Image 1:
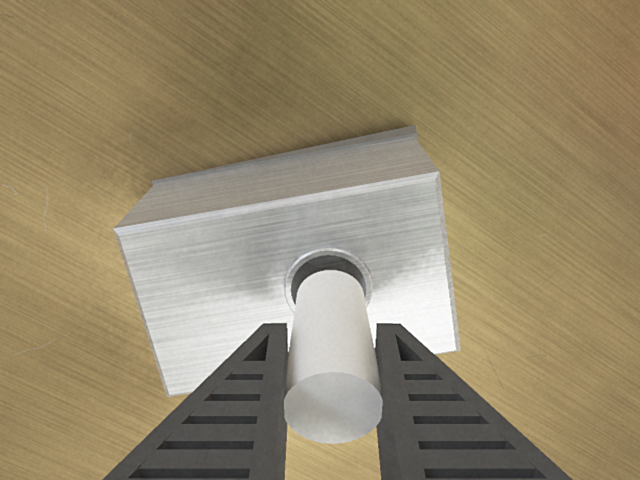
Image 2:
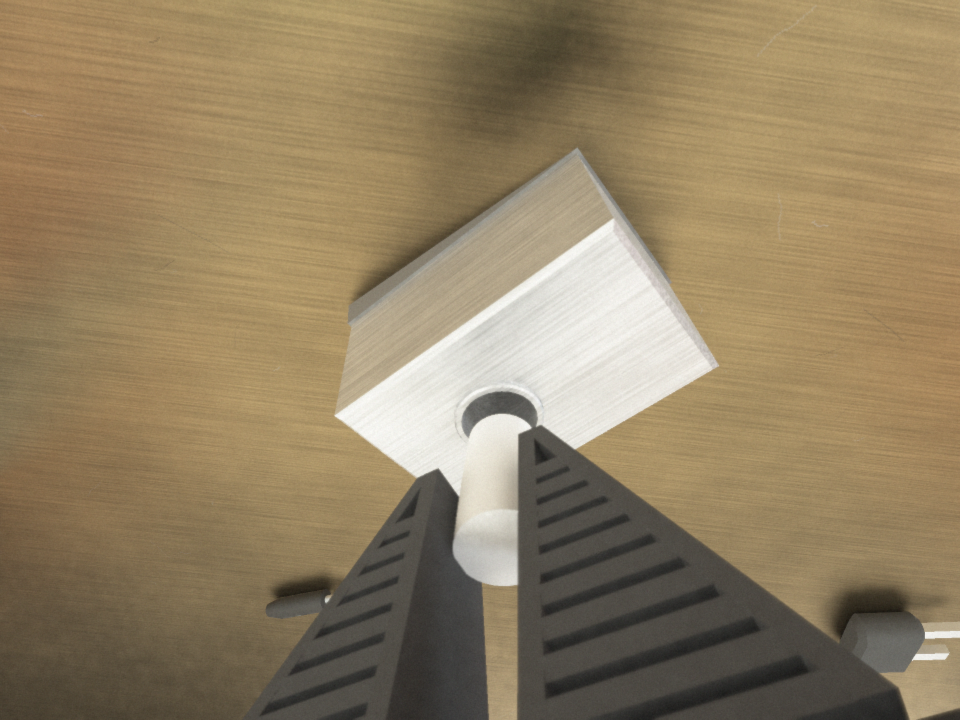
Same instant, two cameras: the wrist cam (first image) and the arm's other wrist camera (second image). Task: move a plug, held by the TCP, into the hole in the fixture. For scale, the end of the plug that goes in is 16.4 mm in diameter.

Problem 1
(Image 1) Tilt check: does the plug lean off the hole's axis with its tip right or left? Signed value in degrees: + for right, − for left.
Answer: 0
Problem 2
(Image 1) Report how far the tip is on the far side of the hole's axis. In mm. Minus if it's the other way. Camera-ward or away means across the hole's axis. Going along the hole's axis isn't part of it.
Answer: -1
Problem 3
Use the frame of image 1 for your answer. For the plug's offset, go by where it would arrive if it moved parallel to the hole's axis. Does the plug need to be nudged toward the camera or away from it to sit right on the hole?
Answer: Away from it
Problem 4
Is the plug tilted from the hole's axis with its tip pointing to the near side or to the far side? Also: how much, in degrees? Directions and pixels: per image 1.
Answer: near side, 11°
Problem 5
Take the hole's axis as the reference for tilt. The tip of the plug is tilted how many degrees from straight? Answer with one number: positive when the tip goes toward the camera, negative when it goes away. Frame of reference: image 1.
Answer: +11°
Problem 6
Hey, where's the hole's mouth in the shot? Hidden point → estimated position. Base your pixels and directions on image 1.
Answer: (328, 290)
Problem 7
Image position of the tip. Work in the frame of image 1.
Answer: (330, 297)
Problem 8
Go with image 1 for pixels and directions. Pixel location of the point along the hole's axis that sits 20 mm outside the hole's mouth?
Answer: (329, 334)
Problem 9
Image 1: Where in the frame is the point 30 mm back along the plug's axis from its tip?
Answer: (332, 401)
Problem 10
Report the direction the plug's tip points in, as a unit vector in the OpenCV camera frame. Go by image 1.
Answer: [0.00, -0.51, 0.86]
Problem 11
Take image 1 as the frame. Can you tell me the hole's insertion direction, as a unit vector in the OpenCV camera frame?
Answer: [0.00, -0.35, 0.94]
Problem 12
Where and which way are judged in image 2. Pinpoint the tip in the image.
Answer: (502, 442)
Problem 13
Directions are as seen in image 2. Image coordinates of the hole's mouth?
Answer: (499, 421)
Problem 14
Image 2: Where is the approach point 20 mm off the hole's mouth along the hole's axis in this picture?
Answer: (508, 489)
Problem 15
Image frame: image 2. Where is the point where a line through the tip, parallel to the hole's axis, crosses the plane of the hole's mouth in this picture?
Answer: (500, 424)
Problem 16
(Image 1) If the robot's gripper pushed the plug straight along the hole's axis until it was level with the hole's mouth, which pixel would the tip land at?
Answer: (329, 286)
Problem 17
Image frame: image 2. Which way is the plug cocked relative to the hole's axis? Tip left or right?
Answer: right
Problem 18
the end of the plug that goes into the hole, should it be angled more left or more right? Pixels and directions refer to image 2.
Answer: left
